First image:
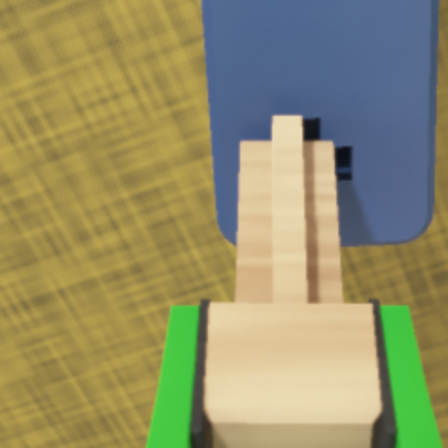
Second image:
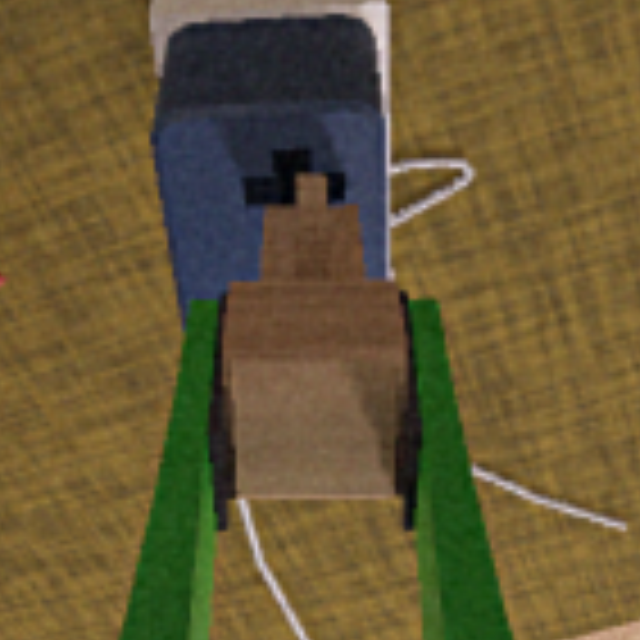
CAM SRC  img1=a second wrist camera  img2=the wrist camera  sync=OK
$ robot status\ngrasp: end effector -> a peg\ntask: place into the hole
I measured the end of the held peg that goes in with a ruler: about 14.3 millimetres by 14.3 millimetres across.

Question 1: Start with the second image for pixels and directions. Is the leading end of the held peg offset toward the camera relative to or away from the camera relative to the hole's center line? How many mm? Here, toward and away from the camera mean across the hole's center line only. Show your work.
The second image: leading end at [311, 218], hole at [293, 190]
The first image: leading end at [286, 153], hole at [303, 165]
Let g be the gap along the axis, d the offset away from the second image's camera, and s the offset to the right in the second image
s ≈ 2.7 mm
In the second image it looks 4.5 mm out along the axis: 0.6 g + 0.8 d - 0.01 s = 4.5
In the first image it looks -2.1 mm out along the axis: 0.39 g - 0.92 d - 0.08 s = -2.1
Solving: g = 3.1 mm, d = 3.4 mm
Answer: Away, 3.4 mm

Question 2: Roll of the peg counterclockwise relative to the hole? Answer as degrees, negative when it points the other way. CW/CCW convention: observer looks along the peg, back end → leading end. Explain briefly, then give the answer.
Across its leading end, its midline runs from [265, 219] to [357, 218]
Matched to the hole, that would run from [265, 221] to [357, 216]
So it's rolled about 3° clockwise
Answer: -3

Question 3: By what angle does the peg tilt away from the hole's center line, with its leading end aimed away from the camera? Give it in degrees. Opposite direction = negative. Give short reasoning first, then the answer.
If it were straight, the peg would be seen about 39° from end-on
It's seen about 23° from end-on
Its back end leans 39 - 23 = 16° toward the camera, so its leading end points away from the camera
Answer: 16

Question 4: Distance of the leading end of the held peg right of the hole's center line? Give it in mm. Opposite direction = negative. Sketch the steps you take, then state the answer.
Leading end at [311, 218], hole at [293, 190]
Gap along the axis ≈ 3.0 mm
Pushed straight in, it lands at [311, 206]
Its miss has a component of 17.4 px right
Scale that way ≈ 6.4 px/mm
Offset = 17.4 / 6.4 = 2.7 mm
Answer: 2.7

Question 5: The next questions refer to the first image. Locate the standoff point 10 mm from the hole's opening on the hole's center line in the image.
[304, 191]

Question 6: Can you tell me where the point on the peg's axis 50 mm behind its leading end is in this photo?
[290, 400]

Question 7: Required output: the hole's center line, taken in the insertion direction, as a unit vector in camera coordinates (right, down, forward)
[0.00, -0.46, 0.89]

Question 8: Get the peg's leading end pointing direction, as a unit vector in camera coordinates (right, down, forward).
[0.00, -0.68, 0.73]

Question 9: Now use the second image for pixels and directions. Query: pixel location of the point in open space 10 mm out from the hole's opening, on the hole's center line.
[293, 230]

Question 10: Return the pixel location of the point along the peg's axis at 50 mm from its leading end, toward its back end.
[314, 382]

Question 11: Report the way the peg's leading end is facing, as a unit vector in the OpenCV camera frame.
[0.01, -0.51, 0.86]

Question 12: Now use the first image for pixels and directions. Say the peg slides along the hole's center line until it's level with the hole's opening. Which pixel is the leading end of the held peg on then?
[286, 145]
